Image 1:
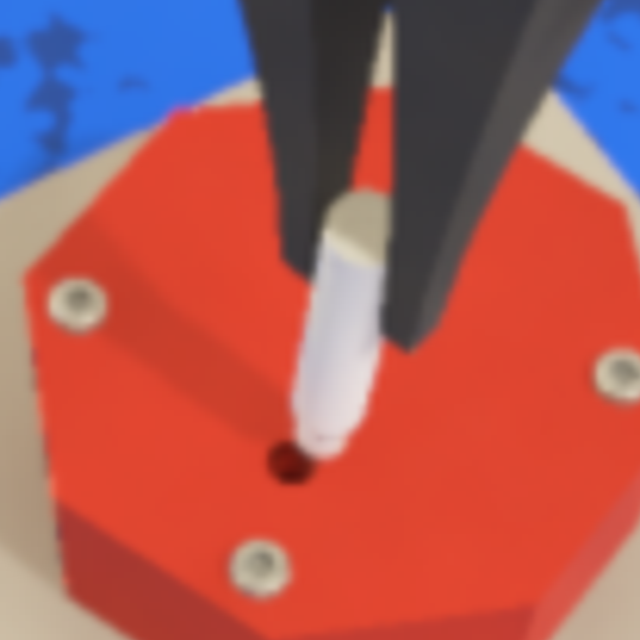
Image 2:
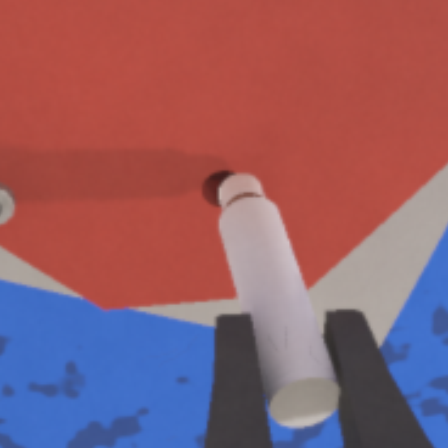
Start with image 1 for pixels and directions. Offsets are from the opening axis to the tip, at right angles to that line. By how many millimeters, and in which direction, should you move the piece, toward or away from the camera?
1 mm toward the camera
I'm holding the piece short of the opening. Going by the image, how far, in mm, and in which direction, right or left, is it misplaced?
3 mm, right
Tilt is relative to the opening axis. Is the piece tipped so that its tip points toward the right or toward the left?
Its tip points toward the left.
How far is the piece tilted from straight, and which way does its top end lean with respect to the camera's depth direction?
5 degrees, top end toward the camera
